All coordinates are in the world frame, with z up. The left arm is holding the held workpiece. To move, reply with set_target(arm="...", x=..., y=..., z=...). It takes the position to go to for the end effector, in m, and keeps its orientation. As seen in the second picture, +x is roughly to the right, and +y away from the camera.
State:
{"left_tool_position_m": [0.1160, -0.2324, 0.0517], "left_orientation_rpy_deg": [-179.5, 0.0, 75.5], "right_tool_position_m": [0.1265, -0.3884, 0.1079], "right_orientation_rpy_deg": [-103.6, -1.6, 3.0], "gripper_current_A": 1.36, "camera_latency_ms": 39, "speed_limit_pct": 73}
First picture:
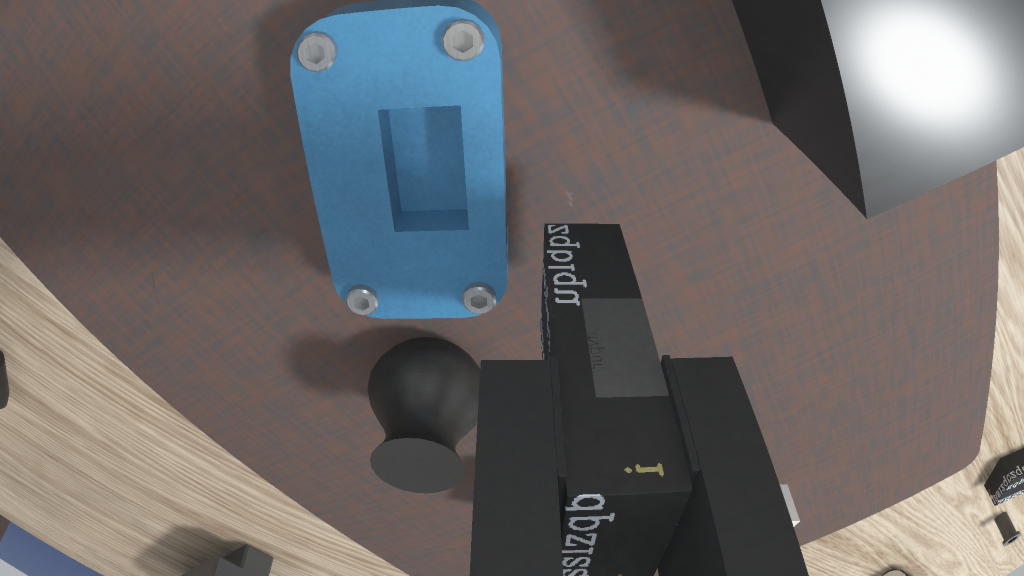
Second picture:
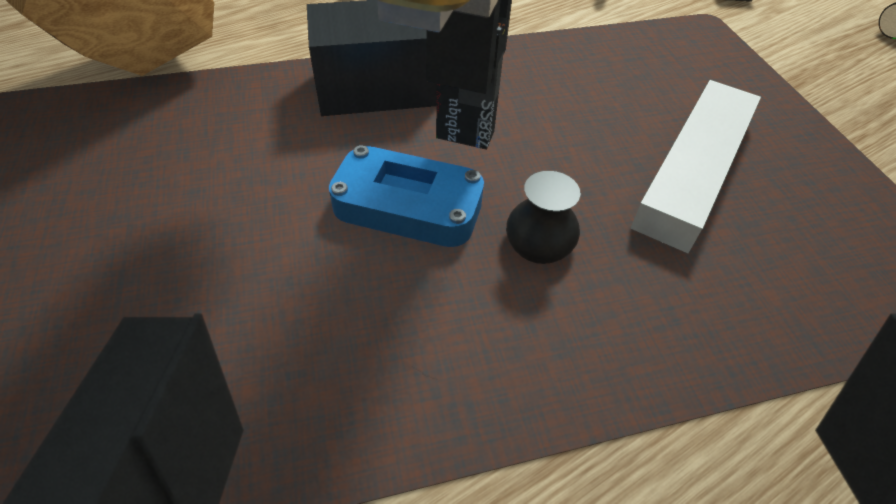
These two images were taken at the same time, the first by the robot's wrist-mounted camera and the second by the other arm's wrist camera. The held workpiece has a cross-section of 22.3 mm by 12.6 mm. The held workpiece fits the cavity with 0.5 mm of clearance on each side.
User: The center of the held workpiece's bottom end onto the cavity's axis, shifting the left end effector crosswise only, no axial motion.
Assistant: set_target(arm="left", x=0.0924, y=-0.2535, z=0.0517)
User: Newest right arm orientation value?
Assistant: [-103.6, -1.6, 3.0]
